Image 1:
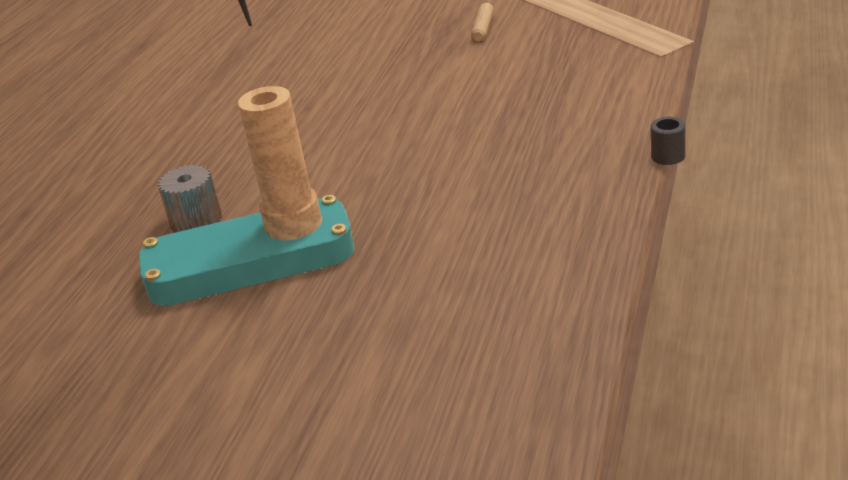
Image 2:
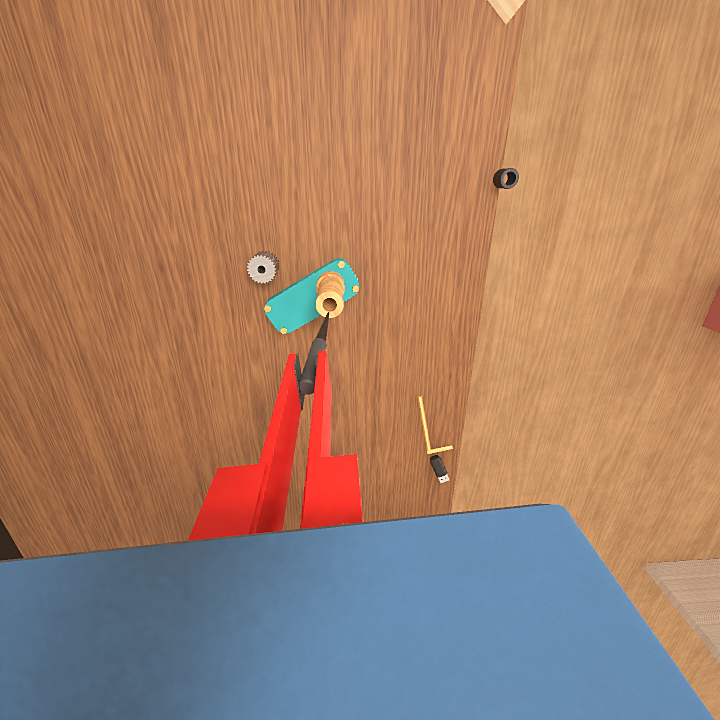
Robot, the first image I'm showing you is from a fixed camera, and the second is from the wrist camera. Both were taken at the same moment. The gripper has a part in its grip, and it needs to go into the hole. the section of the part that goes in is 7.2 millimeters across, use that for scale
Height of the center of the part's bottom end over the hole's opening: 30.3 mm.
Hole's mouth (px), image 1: (263, 98)
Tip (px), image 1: (250, 25)
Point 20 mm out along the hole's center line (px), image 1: (253, 53)
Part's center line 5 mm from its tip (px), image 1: (246, 14)
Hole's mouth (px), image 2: (329, 304)
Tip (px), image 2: (328, 313)
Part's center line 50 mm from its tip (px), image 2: (319, 345)
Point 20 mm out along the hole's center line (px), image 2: (329, 313)
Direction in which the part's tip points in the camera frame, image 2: [0.02, -0.48, 0.88]
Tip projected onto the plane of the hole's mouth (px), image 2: (329, 300)
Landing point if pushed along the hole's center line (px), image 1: (266, 94)
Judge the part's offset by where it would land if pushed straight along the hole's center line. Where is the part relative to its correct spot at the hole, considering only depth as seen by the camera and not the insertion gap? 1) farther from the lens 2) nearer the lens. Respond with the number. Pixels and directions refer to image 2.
2
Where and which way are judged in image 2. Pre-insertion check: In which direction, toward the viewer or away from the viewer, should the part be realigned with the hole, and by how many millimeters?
Away from the viewer, 3.4 mm
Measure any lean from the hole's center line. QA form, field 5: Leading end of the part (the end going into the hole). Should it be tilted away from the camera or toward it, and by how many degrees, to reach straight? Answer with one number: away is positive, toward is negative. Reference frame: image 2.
3.6°
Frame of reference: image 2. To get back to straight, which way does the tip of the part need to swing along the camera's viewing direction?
Away from the camera
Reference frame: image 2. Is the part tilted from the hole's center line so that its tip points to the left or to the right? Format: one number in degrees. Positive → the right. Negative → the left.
4.8
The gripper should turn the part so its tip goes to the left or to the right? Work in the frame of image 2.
So the tip goes to the left.
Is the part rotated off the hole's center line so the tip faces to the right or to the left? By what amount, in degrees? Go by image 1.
Right, 6.0°
